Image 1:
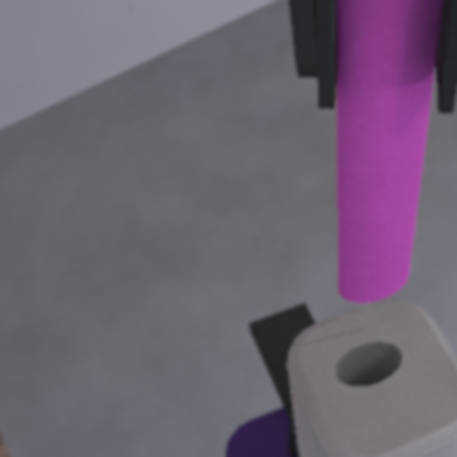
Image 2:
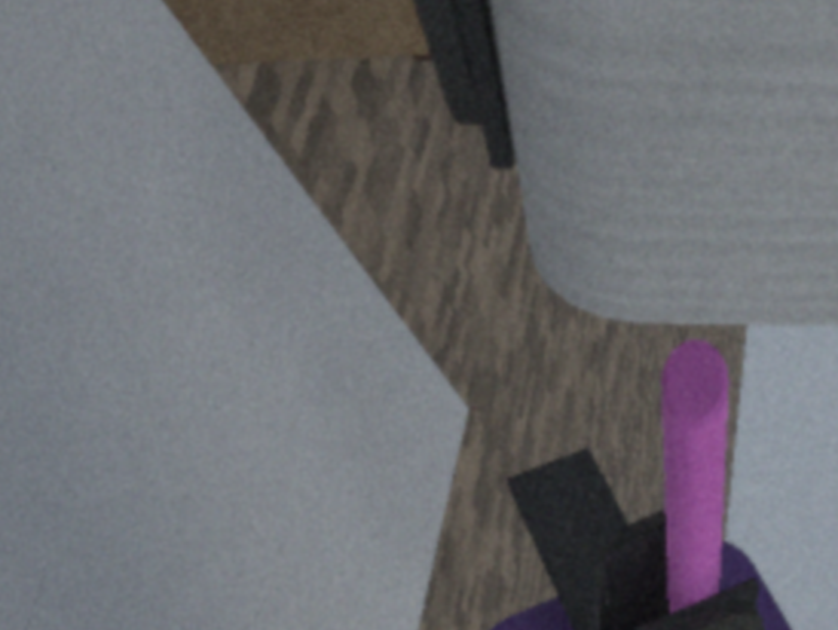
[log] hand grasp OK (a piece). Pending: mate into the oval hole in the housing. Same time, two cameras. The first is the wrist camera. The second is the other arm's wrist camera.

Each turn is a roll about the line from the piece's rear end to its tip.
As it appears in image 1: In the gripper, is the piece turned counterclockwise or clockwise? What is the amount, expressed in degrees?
27 degrees counterclockwise
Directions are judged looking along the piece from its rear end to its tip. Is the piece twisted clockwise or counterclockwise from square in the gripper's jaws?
Counterclockwise
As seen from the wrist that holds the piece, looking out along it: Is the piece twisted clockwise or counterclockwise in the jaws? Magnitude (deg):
27 degrees counterclockwise
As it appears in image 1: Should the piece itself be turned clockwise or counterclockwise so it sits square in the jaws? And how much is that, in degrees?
27 degrees clockwise
